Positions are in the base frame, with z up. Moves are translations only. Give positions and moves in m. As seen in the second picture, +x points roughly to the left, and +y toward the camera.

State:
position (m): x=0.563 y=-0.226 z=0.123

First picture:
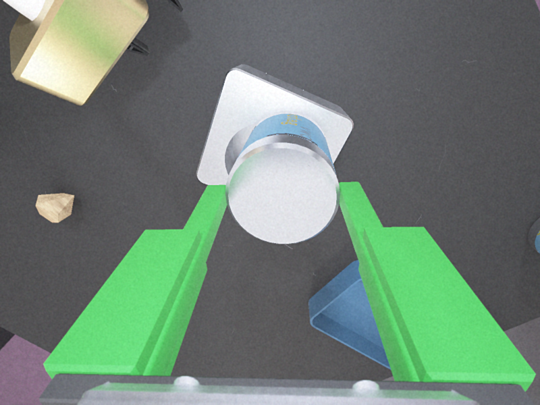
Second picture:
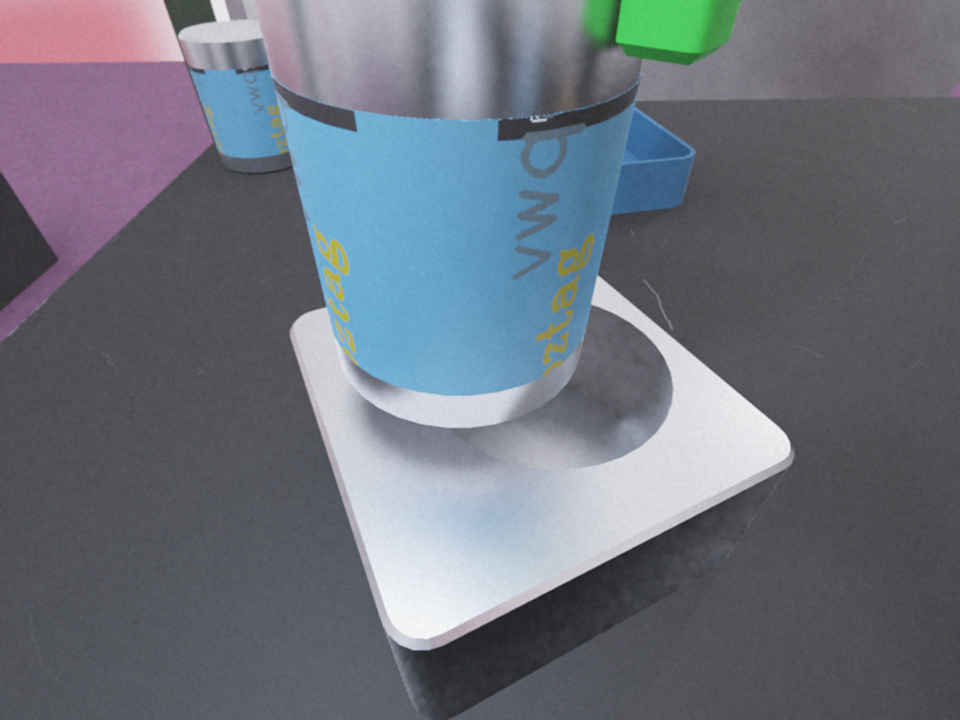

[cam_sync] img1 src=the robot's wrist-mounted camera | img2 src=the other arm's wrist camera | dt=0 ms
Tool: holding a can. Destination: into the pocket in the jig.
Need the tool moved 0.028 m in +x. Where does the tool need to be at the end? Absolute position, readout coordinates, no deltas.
x=0.591 y=-0.226 z=0.123
